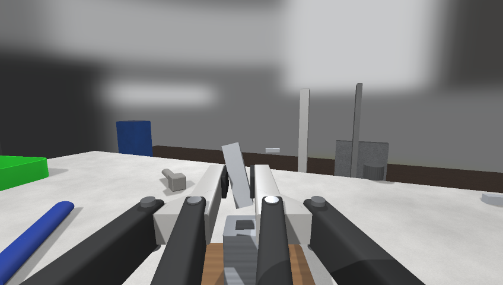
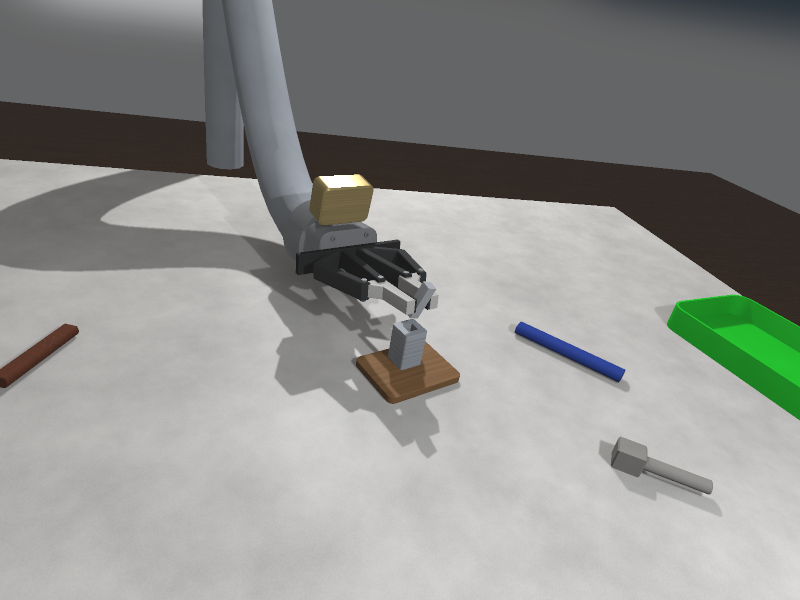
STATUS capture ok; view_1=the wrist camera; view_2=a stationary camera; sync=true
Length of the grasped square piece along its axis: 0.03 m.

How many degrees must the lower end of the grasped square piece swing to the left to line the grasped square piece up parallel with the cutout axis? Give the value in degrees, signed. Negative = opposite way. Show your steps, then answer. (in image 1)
Lower end at (245, 205)
30 mm back along its center line: (230, 144)
If it were straight, that would be at (244, 143)
The difference has a component of 14.3 px to the left
At about 2.1 px/mm, that's 14.3 / 2.1 = 6.8 mm
Its top leans asin(6.8 / 30) = 13° that way, so its lower end points to the right
Final answer: 13
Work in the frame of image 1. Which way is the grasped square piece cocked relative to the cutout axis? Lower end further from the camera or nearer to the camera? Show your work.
If it were straight, the grasped square piece would be seen about 66° from end-on
It's seen about 79° from end-on
Its top leans 79 - 66 = 13° further from the camera, so its lower end points nearer to the camera
Final answer: nearer
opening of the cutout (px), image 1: (245, 224)
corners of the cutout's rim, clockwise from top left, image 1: (236, 220), (254, 220), (254, 229), (235, 229)
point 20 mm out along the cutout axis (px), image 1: (244, 185)
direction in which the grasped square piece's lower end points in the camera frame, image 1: [0.23, 0.97, -0.07]
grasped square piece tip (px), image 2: (411, 314)
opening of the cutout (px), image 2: (410, 327)
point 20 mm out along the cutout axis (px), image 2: (414, 305)
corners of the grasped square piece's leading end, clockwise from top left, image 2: (404, 311), (412, 311), (417, 318), (410, 318)
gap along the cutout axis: 10.8 mm
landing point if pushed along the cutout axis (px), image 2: (409, 326)
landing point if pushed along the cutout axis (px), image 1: (245, 226)
